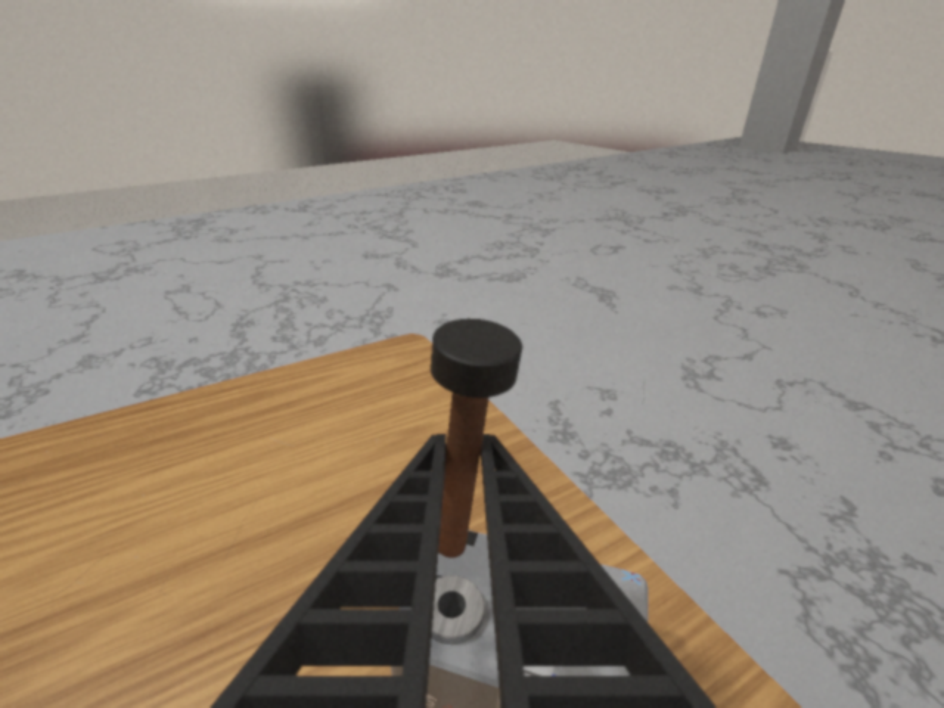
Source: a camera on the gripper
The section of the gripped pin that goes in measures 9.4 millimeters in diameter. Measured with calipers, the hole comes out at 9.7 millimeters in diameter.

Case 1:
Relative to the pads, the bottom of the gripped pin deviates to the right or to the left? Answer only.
Left
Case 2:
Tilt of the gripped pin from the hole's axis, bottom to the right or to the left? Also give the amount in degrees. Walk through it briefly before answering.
Bottom at [450, 544]
50 mm back along its center line: [467, 421]
If it were straight, that would be at [448, 418]
The difference has a component of 18.6 px to the right
At about 3.86 px/mm, that's 18.6 / 3.86 = 4.8 mm
Its top leans asin(4.8 / 50) = 6° that way, so its bottom points to the left
=> Left, 6 degrees
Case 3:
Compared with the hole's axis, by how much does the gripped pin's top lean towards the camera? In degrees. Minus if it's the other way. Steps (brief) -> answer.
If it were straight, the gripped pin would be seen about 37° from end-on
It's seen about 37° from end-on
Its top leans 37 - 37 = 0°
=> 0
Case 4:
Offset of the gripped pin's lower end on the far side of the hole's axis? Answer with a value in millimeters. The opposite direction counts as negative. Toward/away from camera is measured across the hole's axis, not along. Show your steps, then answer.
Bottom at [450, 544], hole at [451, 604]
Gap along the axis ≈ 27.0 mm
Pushed straight in, it lands at [452, 596]
Its miss has a component of 7.7 px further from the camera
Scale that way ≈ 2.82 px/mm
Offset = 7.7 / 2.82 = 2.7 mm
=> 2.7
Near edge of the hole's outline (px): [452, 618]
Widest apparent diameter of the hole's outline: 29 px
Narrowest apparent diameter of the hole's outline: 28 px
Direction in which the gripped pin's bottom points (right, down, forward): [-0.10, 0.85, 0.52]
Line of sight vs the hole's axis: 32 degrees
